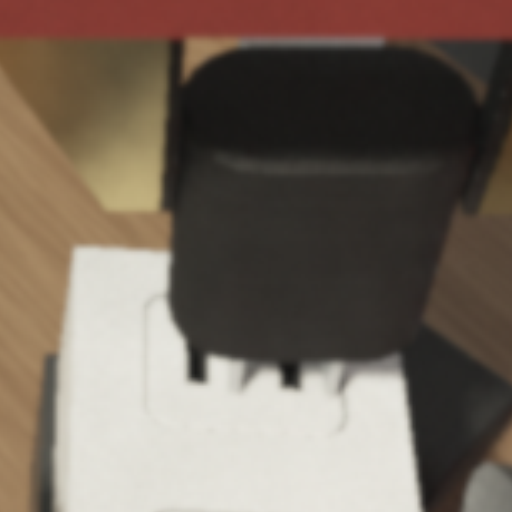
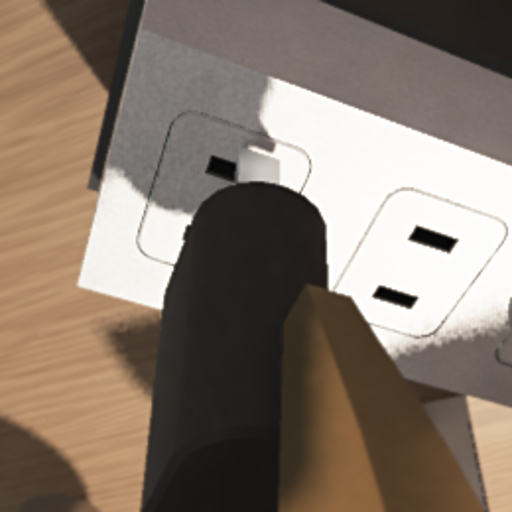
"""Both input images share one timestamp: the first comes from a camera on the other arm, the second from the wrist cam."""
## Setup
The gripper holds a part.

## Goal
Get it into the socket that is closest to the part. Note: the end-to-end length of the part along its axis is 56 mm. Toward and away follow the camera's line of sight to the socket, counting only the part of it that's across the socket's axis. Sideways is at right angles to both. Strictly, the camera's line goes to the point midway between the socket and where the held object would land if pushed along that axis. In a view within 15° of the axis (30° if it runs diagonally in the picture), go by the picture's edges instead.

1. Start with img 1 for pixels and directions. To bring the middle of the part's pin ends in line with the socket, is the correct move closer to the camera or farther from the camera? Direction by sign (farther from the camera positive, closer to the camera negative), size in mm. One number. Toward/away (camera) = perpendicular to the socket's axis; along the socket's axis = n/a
+1
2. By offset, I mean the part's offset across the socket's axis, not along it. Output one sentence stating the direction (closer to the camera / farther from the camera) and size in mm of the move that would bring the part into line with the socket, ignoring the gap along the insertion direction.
Move it 1 mm farther from the camera.
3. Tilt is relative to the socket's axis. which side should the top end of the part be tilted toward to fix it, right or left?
right
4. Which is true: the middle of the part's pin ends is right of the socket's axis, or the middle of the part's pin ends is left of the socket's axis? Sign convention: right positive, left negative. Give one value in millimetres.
+5
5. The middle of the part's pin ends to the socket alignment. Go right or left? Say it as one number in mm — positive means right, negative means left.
-5
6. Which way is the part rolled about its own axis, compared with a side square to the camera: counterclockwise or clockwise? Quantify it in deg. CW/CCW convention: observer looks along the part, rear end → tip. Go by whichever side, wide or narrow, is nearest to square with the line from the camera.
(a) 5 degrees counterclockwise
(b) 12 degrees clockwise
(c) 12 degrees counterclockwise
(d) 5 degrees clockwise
c
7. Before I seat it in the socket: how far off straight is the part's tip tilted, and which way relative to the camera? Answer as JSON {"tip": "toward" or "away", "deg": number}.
{"tip": "away", "deg": 3}
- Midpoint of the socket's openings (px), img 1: (243, 362)
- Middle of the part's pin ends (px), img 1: (279, 375)
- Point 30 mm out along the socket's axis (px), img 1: (285, 226)
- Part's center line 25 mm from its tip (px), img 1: (299, 268)
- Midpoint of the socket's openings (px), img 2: (220, 207)
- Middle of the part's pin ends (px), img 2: (244, 189)
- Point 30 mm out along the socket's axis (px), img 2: (211, 340)
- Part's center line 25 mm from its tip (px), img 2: (239, 312)
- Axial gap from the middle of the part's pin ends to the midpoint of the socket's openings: 1 mm
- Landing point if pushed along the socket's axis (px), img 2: (244, 186)
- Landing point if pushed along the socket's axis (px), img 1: (278, 379)
